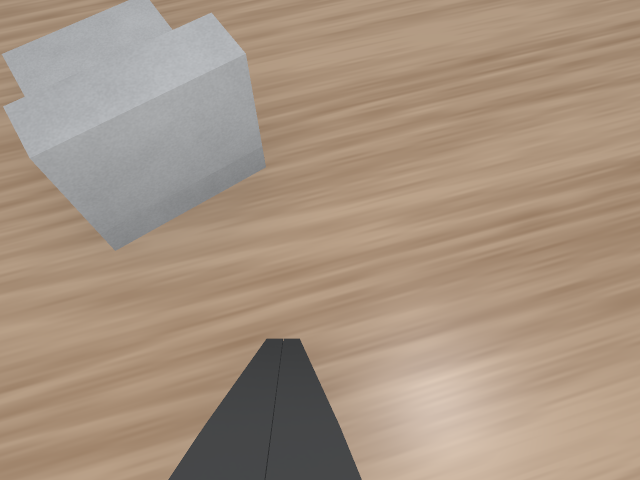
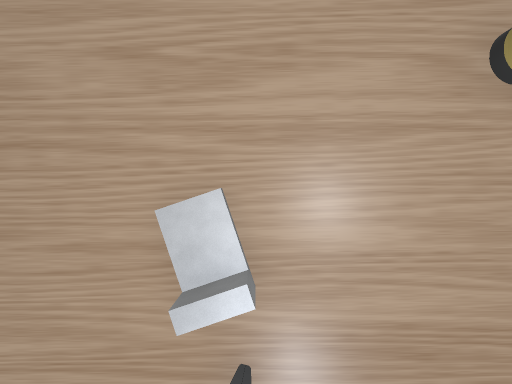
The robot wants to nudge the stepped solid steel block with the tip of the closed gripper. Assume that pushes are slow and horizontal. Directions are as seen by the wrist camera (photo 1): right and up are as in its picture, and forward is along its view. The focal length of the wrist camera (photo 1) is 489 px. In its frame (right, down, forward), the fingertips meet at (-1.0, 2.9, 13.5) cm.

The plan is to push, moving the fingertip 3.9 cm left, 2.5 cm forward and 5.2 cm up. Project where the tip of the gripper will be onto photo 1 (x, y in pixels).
(169, 168)

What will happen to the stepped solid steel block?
It slides along with almost no turn.
